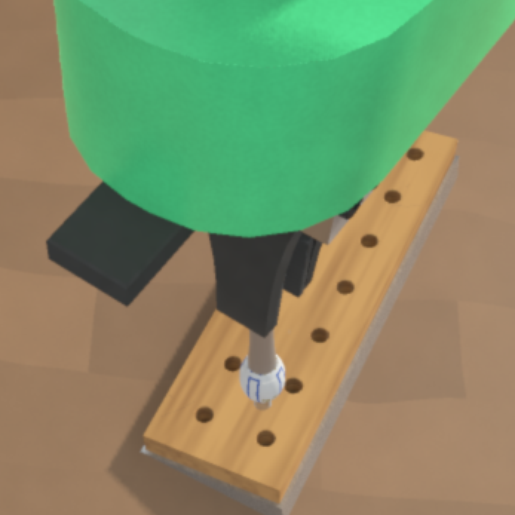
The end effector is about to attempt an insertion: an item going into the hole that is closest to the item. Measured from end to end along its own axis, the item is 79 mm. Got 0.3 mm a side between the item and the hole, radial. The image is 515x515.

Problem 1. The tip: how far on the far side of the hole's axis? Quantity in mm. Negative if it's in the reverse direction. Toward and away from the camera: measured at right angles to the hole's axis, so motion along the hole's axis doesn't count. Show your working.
Tip at (262,403), hole at (265,438)
Gap along the axis ≈ 23.6 mm
Pushed straight in, it lands at (263,444)
Its miss has a component of 6.0 px towards the camera
Scale that way ≈ 2.9 px/mm
Offset = 6.0 / 2.9 = 2.1 mm
So: -2.1
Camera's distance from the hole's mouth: 34.6 cm
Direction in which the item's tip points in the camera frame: [0.16, 0.51, 0.85]
